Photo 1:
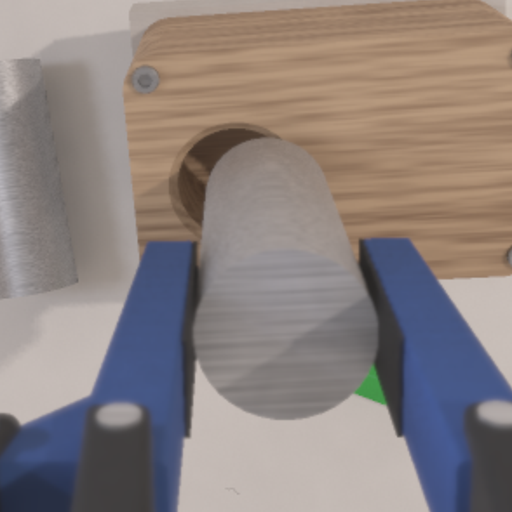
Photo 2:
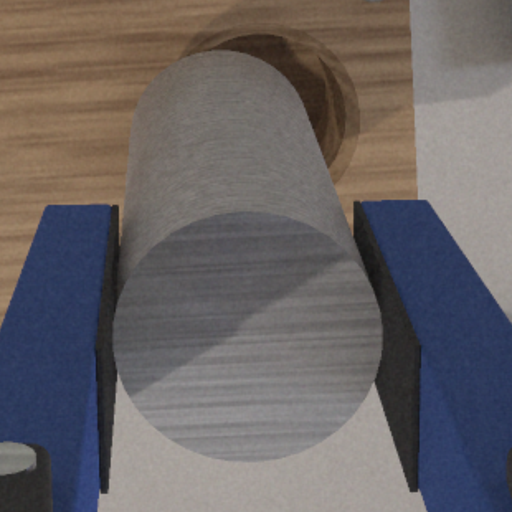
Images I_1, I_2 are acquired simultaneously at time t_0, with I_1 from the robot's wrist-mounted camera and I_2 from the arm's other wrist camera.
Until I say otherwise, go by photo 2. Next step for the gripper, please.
Swing the gripped shaft's rear end 5° toward the top of the picture, pivoting on its tip. Shift the gripped shaft 6.7 mm to the right and 0.9 mm toward the top of the picture. Then push it straight in.
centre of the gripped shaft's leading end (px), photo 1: [266, 197]
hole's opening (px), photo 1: [236, 186]
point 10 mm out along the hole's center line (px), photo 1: [236, 203]
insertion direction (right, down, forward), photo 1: [0.04, -0.30, 0.95]
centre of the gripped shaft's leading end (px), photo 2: [219, 137]
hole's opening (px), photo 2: [260, 121]
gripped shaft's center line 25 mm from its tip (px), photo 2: [226, 189]
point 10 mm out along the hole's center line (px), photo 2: [264, 133]
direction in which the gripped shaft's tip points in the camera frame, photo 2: [0.05, -0.21, 0.98]
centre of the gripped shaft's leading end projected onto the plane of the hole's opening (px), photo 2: [217, 126]
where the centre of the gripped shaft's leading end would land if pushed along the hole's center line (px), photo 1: [265, 183]
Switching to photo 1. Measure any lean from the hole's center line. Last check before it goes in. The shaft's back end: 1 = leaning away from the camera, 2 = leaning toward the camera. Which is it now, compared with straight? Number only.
2
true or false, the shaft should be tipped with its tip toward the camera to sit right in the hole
true
